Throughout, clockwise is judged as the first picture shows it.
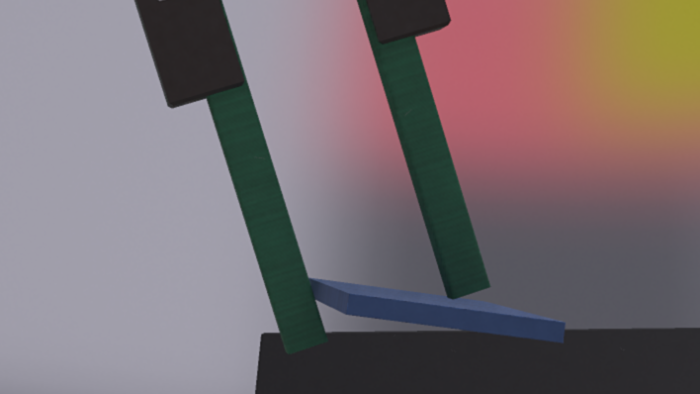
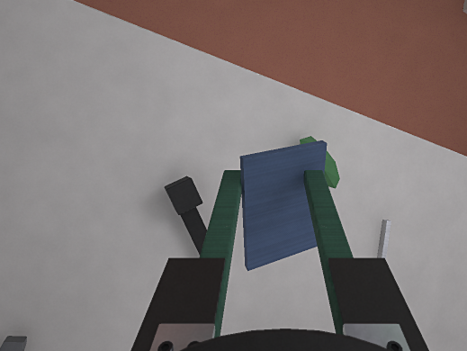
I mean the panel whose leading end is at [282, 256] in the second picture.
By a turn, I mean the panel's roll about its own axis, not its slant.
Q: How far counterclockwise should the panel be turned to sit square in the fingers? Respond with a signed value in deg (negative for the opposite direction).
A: 26
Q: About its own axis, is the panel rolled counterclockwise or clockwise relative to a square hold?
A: Clockwise
